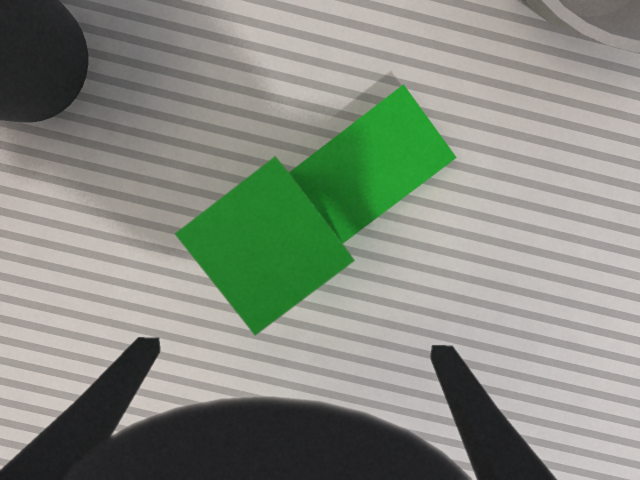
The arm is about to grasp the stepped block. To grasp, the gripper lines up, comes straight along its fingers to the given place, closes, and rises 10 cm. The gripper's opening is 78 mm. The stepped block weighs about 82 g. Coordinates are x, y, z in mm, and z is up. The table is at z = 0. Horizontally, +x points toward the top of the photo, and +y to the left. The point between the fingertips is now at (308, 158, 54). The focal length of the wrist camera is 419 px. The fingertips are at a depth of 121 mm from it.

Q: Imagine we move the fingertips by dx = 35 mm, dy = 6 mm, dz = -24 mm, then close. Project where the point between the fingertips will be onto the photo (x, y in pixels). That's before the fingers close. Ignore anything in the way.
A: (281, 222)

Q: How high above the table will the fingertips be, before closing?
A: 31 mm

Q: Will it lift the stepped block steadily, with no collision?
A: Yes.
